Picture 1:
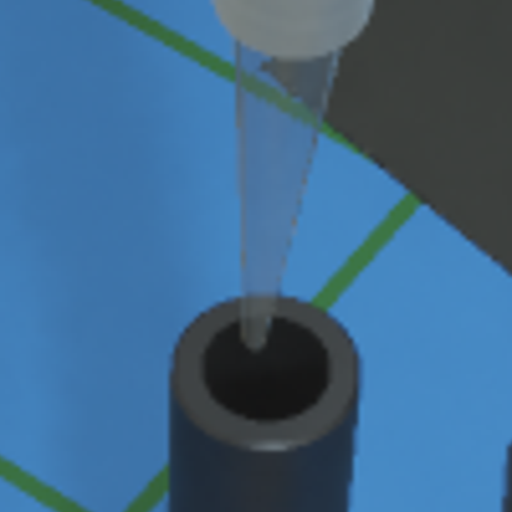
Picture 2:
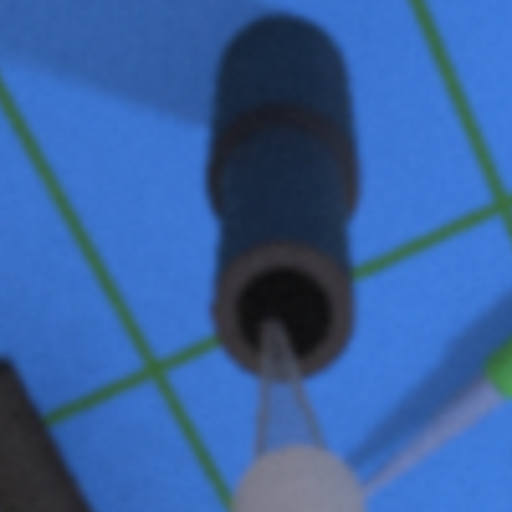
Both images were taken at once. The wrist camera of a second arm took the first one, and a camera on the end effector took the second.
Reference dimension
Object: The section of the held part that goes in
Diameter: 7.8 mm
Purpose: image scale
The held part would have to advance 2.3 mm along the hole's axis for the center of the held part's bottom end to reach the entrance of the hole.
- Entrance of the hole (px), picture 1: (266, 368)
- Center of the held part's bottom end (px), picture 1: (254, 341)
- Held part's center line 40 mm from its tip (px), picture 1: (290, 14)
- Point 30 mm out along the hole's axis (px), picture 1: (280, 119)
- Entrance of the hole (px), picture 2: (283, 314)
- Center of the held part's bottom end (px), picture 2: (272, 327)
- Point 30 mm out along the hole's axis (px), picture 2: (284, 433)
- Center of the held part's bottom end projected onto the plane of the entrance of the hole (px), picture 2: (272, 319)
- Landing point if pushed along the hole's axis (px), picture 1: (253, 359)

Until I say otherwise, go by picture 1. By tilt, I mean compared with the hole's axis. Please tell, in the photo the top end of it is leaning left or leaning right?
right

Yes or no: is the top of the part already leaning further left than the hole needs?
no

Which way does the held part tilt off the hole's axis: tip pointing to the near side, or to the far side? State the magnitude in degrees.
Far side, 3°

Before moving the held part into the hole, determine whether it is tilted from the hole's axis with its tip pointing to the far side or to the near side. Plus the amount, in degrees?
Far side, 3°

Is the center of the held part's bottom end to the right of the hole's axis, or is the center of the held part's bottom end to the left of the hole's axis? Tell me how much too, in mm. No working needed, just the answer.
Left, 1.0 mm
